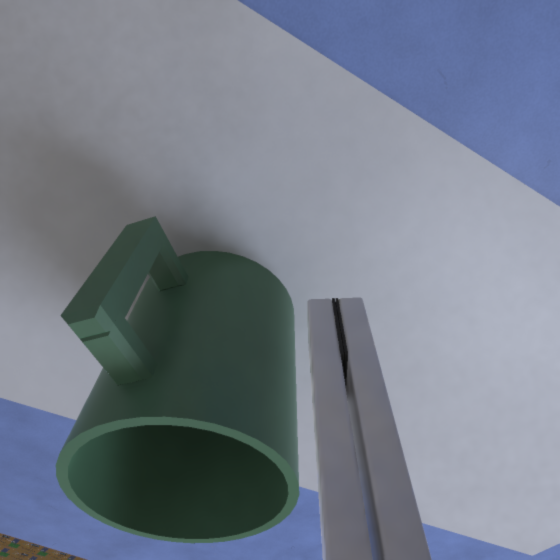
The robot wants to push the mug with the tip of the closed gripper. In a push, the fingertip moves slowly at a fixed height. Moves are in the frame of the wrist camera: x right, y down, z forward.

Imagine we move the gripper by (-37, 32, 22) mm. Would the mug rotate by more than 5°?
No.

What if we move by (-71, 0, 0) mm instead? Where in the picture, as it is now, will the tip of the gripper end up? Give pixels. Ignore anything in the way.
(72, 319)
